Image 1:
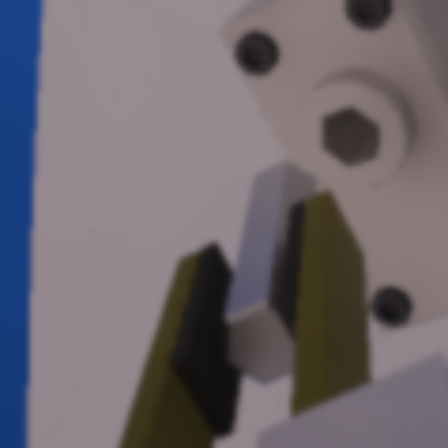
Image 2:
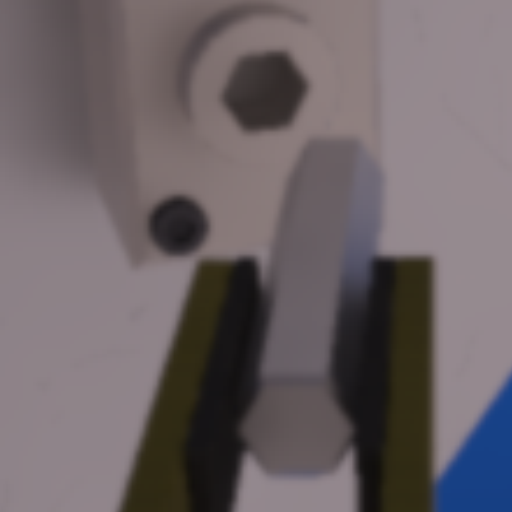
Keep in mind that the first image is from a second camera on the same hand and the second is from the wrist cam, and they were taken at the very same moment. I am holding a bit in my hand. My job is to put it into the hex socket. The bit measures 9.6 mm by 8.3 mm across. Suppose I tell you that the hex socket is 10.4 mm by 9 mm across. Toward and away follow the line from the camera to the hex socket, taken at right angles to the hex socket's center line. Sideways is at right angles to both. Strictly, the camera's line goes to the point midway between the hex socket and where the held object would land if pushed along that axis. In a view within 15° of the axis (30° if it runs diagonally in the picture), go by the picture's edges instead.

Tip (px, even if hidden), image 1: (284, 192)
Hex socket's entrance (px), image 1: (350, 137)
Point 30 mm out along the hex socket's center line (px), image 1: (281, 232)
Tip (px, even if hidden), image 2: (336, 175)
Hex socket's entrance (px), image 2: (265, 91)
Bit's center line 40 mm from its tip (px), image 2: (305, 370)
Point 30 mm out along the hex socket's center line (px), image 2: (344, 183)
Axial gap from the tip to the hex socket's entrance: 22 mm
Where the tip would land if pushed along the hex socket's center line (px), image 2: (280, 110)
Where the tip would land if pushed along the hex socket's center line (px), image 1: (334, 127)
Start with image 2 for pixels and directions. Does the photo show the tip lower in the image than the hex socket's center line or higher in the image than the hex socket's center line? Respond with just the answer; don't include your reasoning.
Lower
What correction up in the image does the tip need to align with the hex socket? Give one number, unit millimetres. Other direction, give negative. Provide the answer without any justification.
2
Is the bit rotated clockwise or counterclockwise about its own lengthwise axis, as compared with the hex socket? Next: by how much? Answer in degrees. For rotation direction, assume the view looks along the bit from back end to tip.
0.0 deg
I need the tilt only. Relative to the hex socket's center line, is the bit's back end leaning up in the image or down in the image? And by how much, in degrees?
Down, 0.7 deg
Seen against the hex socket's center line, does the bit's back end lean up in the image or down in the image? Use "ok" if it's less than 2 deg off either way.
ok
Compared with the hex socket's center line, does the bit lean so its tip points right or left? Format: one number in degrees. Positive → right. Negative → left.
20.0
